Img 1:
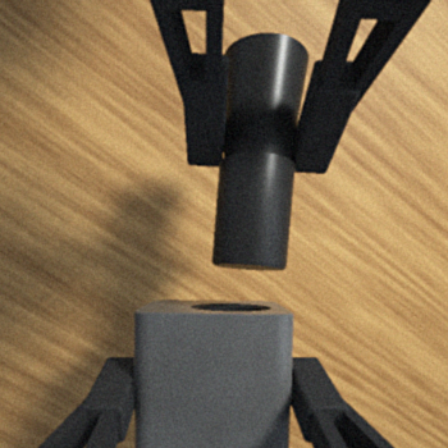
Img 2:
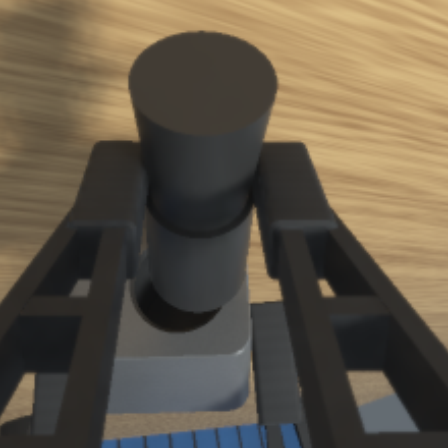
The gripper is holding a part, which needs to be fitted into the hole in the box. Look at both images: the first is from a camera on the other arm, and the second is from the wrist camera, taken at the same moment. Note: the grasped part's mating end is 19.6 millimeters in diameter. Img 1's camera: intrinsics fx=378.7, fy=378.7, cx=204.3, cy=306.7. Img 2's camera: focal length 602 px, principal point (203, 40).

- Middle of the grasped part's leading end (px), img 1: (248, 267)
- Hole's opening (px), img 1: (230, 307)
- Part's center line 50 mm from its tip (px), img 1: (264, 73)
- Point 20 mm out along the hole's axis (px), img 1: (232, 232)
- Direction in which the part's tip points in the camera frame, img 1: [-0.08, 1.00, 0.04]
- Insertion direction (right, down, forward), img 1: [-0.01, 0.99, 0.10]
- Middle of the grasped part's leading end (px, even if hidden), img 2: (197, 266)
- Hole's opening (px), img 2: (179, 281)
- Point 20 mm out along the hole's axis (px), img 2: (172, 235)
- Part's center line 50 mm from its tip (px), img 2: (202, 93)
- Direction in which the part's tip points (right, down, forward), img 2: [-0.02, 0.76, 0.65]
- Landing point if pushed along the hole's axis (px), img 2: (199, 289)
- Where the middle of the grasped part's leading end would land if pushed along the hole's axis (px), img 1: (247, 308)

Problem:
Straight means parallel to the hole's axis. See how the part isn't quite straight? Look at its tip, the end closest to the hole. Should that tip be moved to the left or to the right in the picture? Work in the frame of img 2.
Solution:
Right

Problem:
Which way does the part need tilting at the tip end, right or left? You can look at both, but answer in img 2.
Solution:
Right

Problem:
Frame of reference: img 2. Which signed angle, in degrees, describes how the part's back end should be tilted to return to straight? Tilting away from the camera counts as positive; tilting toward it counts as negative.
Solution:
-3°

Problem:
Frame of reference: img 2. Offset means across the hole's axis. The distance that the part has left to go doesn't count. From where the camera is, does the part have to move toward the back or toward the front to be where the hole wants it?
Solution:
back

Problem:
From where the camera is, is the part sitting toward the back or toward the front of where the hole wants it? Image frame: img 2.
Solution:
front

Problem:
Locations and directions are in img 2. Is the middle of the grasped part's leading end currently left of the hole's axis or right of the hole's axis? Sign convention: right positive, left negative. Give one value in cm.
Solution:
0.42

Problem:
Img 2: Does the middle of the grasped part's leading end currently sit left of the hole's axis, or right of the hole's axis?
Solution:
Right

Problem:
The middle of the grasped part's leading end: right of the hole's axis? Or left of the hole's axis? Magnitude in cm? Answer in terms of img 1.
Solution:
Right, 0.46 cm

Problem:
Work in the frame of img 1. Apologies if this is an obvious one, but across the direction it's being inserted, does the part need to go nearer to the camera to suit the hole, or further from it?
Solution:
further

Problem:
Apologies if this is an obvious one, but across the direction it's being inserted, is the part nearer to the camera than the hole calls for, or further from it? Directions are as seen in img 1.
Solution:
nearer
